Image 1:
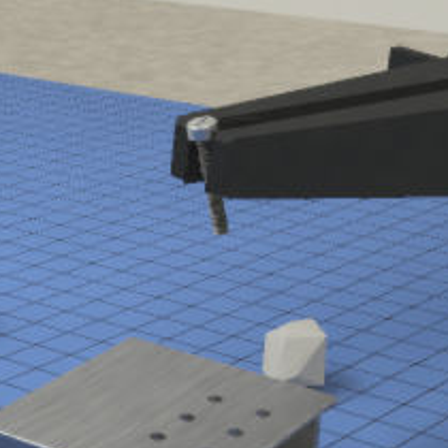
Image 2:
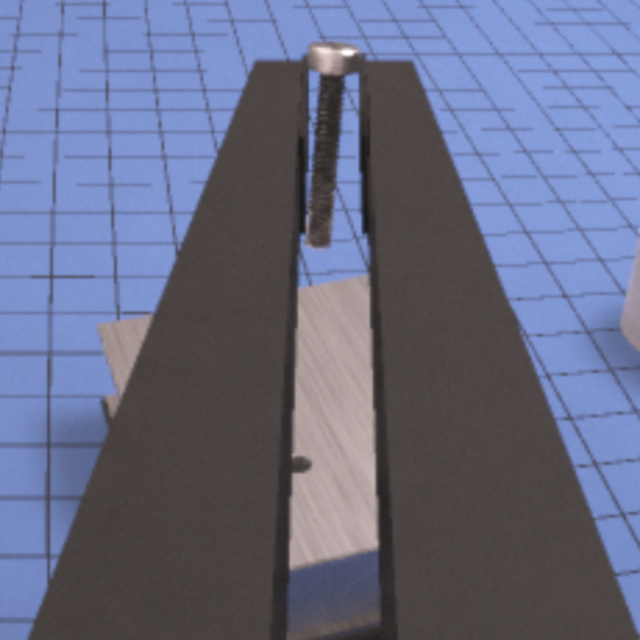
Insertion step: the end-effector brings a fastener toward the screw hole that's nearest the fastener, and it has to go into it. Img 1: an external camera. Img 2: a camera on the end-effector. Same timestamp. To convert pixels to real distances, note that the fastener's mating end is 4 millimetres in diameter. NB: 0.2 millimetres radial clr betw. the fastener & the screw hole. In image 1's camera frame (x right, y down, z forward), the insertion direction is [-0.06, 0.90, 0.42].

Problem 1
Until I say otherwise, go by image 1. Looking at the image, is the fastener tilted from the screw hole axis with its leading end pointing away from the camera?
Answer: yes
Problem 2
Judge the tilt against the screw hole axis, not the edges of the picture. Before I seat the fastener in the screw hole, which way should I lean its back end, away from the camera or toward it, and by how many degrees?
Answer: Away from the camera, by 5.8 degrees.
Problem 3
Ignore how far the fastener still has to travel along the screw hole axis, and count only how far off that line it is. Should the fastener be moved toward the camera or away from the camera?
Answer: toward the camera
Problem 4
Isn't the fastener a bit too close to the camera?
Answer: No
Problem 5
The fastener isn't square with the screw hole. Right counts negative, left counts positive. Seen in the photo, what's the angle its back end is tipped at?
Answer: 13.5°
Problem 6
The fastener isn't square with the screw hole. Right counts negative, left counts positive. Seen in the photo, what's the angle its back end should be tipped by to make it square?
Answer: -13.5°
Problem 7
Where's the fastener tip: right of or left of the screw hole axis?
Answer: left
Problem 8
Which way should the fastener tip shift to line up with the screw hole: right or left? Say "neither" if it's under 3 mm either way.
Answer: neither
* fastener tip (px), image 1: [221, 232]
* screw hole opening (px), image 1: [215, 399]
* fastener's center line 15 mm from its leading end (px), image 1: [211, 177]
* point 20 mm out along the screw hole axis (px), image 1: [220, 328]
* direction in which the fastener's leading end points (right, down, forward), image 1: [0.18, 0.85, 0.49]
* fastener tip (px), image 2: [317, 245]
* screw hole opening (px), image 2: [298, 464]
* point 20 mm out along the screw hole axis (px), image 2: [296, 372]
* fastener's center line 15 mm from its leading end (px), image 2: [326, 146]
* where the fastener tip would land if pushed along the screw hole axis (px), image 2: [319, 468]
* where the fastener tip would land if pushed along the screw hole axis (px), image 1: [209, 393]
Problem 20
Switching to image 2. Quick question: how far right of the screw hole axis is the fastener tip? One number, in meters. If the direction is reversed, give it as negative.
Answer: 0.003
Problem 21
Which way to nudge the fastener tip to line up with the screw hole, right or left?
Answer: left
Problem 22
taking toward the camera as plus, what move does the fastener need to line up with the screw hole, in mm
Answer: -1 mm
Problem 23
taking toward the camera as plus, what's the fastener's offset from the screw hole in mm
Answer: +1 mm
